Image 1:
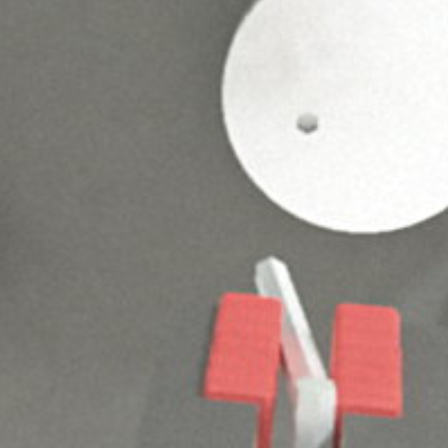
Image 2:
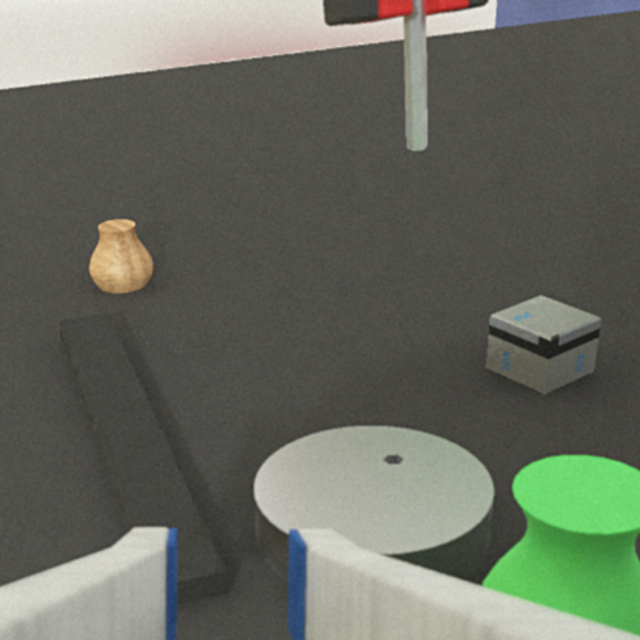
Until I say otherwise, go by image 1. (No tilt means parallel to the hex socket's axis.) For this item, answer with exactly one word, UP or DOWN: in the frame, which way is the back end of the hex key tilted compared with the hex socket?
UP
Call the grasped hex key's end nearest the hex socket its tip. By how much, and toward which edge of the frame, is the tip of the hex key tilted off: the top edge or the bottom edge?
4° toward the bottom edge
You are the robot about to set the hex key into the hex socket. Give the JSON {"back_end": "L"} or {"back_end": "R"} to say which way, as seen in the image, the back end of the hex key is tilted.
{"back_end": "R"}
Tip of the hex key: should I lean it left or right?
Right.
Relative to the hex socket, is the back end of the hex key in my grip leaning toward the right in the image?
Yes
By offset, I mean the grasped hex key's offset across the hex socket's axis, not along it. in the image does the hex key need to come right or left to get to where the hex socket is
right
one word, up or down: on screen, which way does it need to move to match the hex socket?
up
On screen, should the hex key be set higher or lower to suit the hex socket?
higher
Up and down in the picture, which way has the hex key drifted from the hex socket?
Down
